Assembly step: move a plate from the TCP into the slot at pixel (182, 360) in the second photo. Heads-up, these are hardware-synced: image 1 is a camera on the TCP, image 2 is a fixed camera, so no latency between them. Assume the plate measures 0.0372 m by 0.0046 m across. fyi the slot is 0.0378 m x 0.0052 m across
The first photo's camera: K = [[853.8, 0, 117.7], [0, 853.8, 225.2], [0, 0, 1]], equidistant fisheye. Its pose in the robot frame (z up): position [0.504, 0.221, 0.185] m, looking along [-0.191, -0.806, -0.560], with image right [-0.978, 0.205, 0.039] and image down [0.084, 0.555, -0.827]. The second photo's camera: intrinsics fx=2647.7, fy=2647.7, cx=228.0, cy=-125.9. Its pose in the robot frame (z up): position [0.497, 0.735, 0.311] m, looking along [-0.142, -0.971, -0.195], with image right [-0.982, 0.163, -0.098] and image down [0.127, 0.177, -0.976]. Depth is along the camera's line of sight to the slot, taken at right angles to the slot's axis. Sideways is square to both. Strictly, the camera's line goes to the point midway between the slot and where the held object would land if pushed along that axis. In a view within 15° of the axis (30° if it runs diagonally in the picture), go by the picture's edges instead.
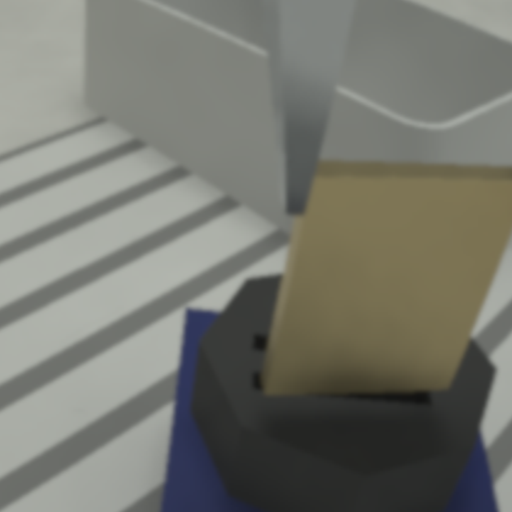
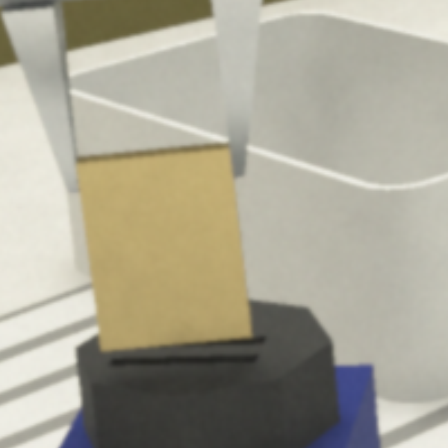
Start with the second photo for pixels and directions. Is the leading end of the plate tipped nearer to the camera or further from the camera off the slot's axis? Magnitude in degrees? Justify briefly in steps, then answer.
Leading end at (176, 340)
30 mm back along its center line: (162, 228)
If it were straight, that would be at (164, 224)
The difference has a component of 3.0 px nearer to the camera
At about 1.32 px/mm, that's 3.0 / 1.32 = 2.3 mm
Its top leans asin(2.3 / 30) = 4° that way, so its leading end points further from the camera
So: 4° further

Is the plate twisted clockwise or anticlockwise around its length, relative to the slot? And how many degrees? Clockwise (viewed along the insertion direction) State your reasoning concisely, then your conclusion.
Across its leading end, its midline runs from (101, 347) to (251, 333)
Matched to the slot, that would run from (103, 342) to (250, 338)
So it's rolled about 9° anticlockwise
So: 9° anticlockwise

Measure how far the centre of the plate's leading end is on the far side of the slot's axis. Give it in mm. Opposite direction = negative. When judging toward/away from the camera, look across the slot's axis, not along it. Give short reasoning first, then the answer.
The second photo: leading end at (176, 340), slot at (182, 360)
The first photo: leading end at (356, 384), slot at (343, 389)
Let g be the gap along the axis, d the offset away from the second photo's camera, and s the offset to the right in the second photo
s ≈ -1.0 mm
In the second photo it looks 4.9 mm out along the axis: 0.93 g + 0.37 d = 4.9
In the first photo it looks 2.2 mm across the axis (right is positive): -0.48 d + 0.88 s = 2.2
Solving: g = 7.8 mm, d = -6.4 mm
So: -6.4

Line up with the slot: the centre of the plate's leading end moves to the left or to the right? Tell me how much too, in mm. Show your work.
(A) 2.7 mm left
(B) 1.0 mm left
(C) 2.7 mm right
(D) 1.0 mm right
Leading end at (176, 340), slot at (182, 360)
Gap along the axis ≈ 7.9 mm
Pushed straight in, it lands at (179, 370)
Its miss has a component of 4.1 px to the left
Scale that way ≈ 4.04 px/mm
Offset = 4.1 / 4.04 = 1.0 mm
So: D

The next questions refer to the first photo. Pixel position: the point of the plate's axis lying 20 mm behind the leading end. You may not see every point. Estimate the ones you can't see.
(381, 309)

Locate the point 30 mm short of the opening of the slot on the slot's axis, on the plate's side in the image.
(375, 271)

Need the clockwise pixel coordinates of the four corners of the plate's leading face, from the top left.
(261, 377), (441, 372), (447, 389), (264, 395)

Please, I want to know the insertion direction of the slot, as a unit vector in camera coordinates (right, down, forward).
[-0.04, 0.83, 0.56]

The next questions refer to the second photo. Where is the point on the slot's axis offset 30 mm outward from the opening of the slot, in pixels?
(170, 245)

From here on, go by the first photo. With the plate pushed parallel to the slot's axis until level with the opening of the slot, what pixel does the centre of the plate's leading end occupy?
(347, 412)

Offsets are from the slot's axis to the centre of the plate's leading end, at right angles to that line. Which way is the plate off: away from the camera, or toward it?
toward

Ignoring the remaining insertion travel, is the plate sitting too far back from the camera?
No.
